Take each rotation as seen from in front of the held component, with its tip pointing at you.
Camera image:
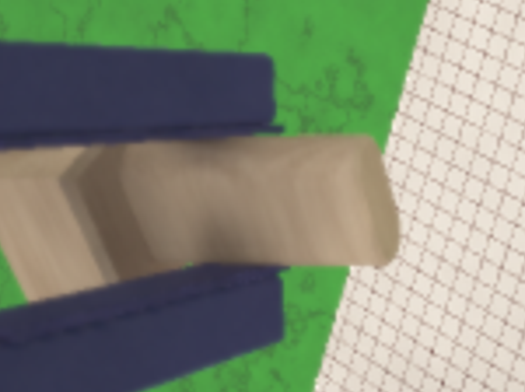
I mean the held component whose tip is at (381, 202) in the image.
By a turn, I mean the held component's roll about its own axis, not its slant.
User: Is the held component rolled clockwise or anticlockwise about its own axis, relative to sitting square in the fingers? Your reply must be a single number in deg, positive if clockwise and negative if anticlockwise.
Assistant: -32
